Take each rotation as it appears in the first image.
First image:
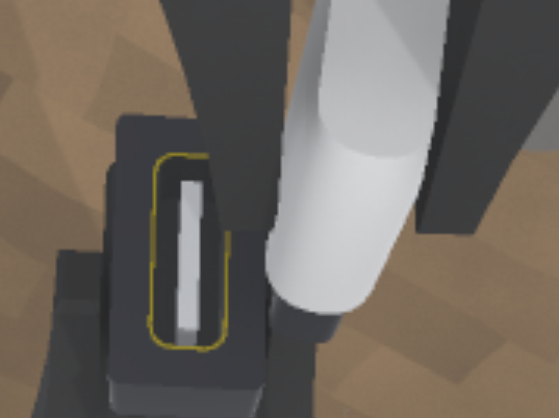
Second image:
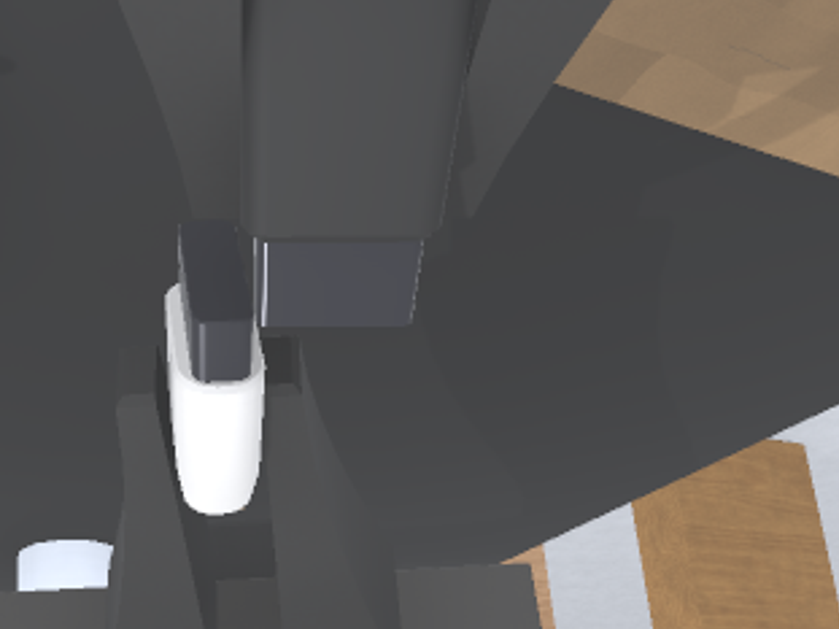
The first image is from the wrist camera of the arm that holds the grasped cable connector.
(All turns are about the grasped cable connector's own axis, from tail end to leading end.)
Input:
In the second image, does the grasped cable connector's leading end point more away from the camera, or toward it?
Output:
toward
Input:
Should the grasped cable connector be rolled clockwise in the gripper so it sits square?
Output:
no
